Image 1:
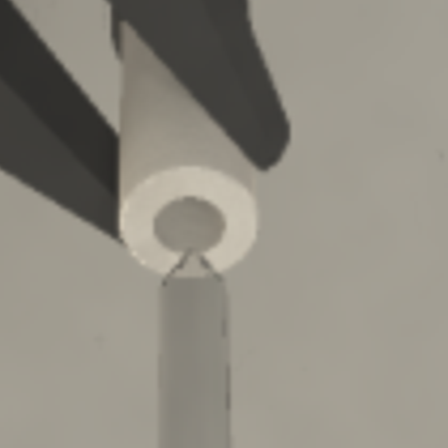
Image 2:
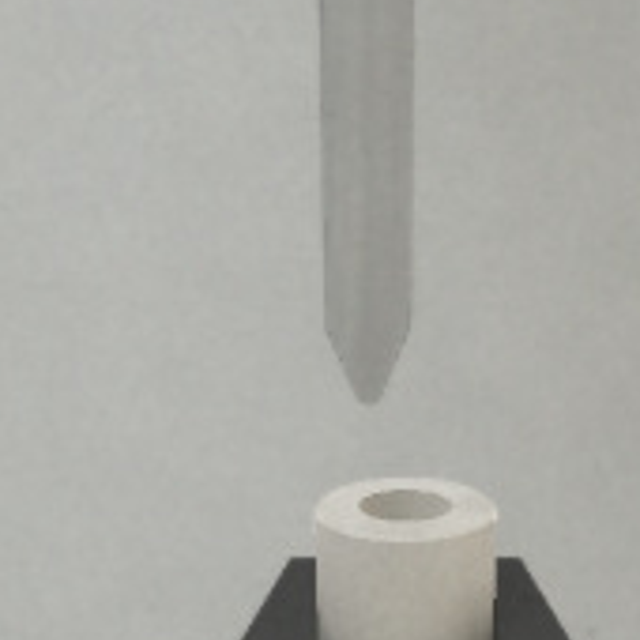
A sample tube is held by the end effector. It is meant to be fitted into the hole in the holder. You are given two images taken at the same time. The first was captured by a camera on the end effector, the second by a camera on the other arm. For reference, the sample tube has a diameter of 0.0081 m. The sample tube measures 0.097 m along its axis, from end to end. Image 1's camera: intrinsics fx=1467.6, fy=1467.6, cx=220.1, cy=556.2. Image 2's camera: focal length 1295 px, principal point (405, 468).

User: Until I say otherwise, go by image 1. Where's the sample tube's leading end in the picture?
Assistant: (193, 254)
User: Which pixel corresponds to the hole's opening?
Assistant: (189, 226)
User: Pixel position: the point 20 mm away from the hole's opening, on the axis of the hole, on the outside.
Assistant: (194, 330)
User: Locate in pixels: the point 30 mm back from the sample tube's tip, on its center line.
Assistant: (194, 427)
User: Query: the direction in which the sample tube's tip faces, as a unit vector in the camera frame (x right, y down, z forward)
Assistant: [-0.02, -0.77, 0.64]
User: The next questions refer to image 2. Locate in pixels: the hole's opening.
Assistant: (405, 505)
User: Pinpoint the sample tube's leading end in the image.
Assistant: (368, 401)
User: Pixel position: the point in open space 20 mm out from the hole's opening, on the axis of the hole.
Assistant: (405, 306)
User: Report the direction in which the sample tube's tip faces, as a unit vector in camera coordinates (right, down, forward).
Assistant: [-0.01, 0.94, 0.34]
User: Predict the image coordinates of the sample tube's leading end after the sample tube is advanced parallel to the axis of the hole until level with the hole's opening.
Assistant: (369, 517)
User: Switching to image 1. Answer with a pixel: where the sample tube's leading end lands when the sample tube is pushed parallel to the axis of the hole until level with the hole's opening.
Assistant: (190, 195)
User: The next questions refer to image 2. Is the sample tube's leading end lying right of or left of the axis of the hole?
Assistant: left
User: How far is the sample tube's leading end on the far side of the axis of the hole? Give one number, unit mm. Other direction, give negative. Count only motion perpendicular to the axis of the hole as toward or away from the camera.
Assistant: -3.4
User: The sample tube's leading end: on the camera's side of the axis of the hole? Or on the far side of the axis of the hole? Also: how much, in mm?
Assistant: camera's side, 3.4 mm
